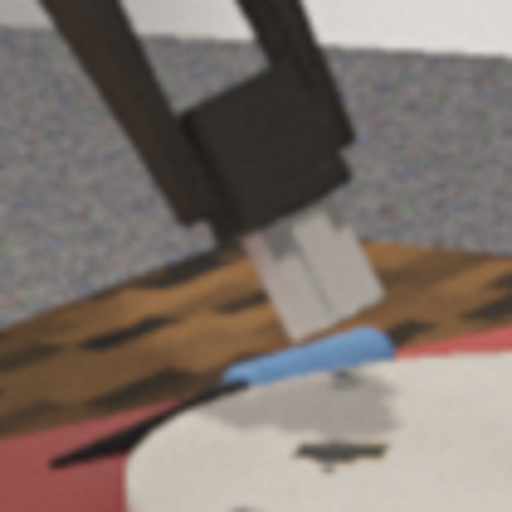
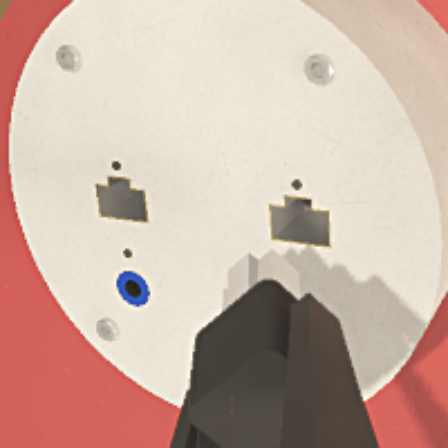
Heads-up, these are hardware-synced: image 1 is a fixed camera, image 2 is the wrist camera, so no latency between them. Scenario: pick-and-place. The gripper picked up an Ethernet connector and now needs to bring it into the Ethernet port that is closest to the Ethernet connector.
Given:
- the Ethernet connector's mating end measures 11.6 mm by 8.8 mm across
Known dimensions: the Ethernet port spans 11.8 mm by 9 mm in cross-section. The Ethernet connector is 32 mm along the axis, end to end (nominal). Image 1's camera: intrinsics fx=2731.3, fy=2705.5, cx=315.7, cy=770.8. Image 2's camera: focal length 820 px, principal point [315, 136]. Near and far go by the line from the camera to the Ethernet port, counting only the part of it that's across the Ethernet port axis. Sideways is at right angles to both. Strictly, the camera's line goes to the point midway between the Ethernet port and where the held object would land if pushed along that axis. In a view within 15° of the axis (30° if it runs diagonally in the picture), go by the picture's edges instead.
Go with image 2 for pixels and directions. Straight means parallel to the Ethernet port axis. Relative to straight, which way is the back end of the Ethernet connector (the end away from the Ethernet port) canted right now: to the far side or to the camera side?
Camera side
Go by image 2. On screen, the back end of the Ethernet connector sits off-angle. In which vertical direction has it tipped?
Down
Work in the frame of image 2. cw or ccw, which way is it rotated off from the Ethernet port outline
ccw
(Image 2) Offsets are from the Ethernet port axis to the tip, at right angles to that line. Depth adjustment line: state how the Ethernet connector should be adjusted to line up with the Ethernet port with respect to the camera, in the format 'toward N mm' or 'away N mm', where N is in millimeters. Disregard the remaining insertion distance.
toward 2.0 mm
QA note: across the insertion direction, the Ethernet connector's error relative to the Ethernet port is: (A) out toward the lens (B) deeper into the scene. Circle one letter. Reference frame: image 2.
B
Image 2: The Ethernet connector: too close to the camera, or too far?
Too far
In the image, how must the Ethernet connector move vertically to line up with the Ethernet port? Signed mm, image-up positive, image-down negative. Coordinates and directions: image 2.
+2.2 mm
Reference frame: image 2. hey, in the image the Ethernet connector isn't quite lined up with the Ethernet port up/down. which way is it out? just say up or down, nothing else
down
